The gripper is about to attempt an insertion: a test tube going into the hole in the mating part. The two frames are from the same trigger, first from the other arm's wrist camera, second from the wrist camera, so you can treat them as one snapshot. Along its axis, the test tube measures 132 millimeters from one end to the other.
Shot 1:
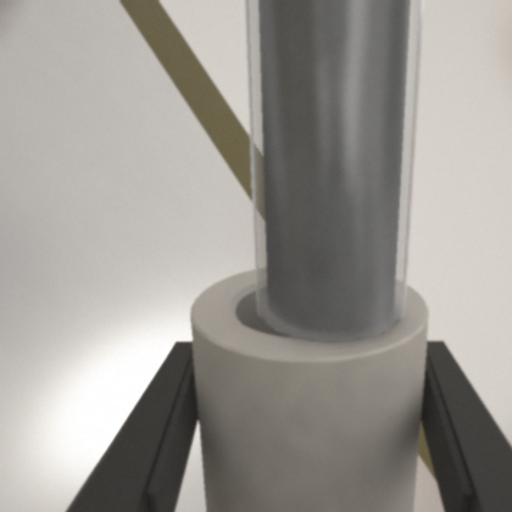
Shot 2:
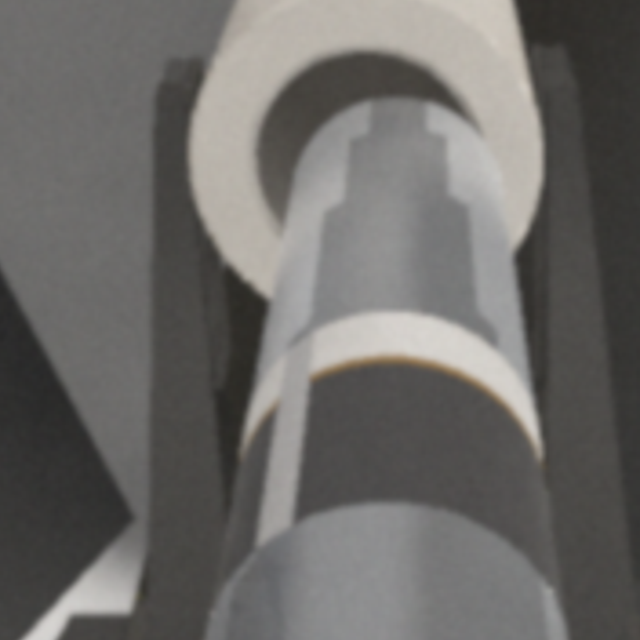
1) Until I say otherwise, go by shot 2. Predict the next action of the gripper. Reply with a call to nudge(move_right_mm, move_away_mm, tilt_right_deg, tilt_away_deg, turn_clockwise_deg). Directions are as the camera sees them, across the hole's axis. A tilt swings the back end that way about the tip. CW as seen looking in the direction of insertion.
nudge(-3.7, -3.8, 0, 0, 0)
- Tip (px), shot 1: [330, 312]
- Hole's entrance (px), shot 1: [309, 302]
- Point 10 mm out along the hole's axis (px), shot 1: [309, 245]
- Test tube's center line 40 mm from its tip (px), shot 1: [333, 43]
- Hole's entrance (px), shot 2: [366, 164]
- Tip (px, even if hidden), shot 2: [397, 199]
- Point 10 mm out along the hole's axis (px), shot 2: [364, 191]
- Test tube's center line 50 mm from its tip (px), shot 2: [394, 374]
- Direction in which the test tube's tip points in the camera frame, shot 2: [-0.02, -0.45, 0.89]
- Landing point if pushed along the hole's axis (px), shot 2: [397, 198]
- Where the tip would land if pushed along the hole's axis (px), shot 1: [330, 313]
